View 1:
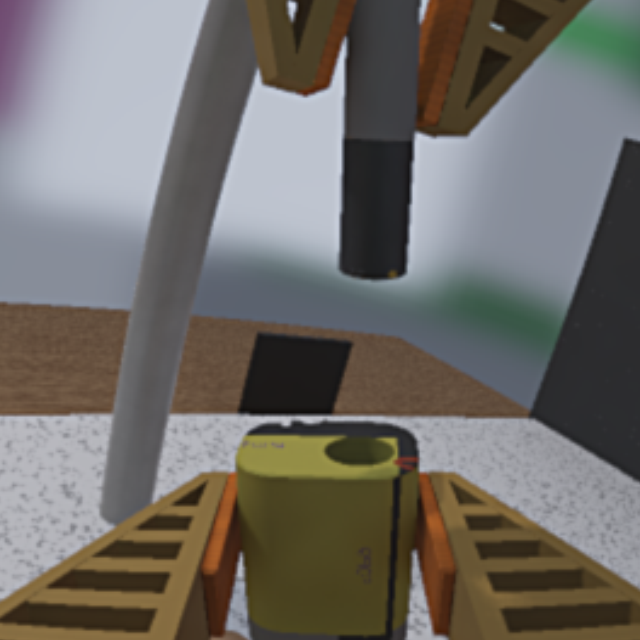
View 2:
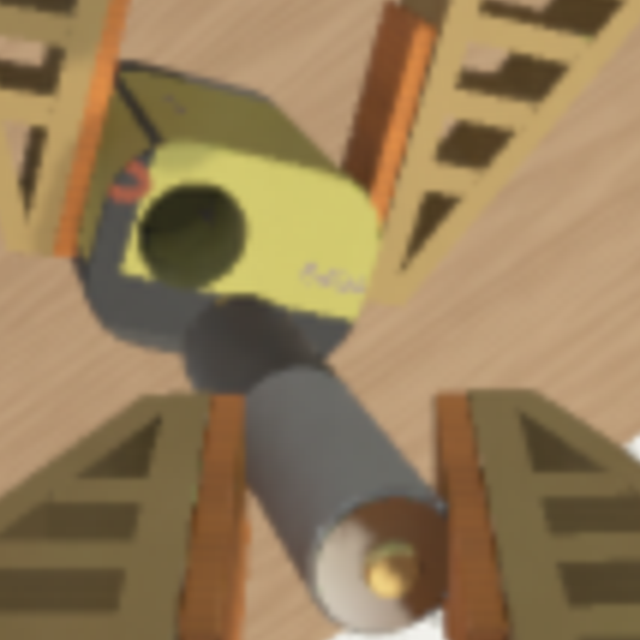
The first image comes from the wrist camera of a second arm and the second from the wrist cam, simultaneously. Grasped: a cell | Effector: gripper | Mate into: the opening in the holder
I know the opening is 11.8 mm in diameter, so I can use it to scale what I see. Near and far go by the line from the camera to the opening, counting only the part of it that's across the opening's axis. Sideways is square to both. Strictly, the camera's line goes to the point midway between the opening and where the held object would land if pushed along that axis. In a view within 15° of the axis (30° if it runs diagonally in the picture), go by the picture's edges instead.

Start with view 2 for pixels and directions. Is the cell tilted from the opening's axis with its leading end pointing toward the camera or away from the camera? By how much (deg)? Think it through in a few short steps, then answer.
Leading end at (239,349)
30 mm back along its center line: (330,481)
If it were straight, that would be at (334,510)
The difference has a component of 26.0 px toward the camera
At about 11.9 px/mm, that's 26.0 / 11.9 = 2.2 mm
Its tail end leans asin(2.2 / 30) = 4° that way, so its leading end points away from the camera
Final answer: away, 4 degrees
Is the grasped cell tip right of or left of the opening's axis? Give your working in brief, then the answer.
Leading end at (239,349), opening at (192,235)
Gap along the axis ≈ 29.3 mm
Pushed straight in, it lands at (176,240)
Its miss has a component of 16.5 px left
Scale that way ≈ 9.71 px/mm
Offset = 16.5 / 9.71 = 1.7 mm
Final answer: left
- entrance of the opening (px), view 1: (359,450)
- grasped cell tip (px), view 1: (372,272)
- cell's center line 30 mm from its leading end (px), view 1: (381,74)
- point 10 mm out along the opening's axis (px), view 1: (360,393)
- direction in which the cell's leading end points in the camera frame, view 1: [-0.03, 0.87, 0.49]
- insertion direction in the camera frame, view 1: [0.00, 0.91, 0.42]
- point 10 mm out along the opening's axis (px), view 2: (212,268)
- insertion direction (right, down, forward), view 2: [-0.29, -0.38, 0.88]
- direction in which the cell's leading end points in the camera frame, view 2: [-0.28, -0.31, 0.91]
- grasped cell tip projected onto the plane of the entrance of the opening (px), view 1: (369,448)
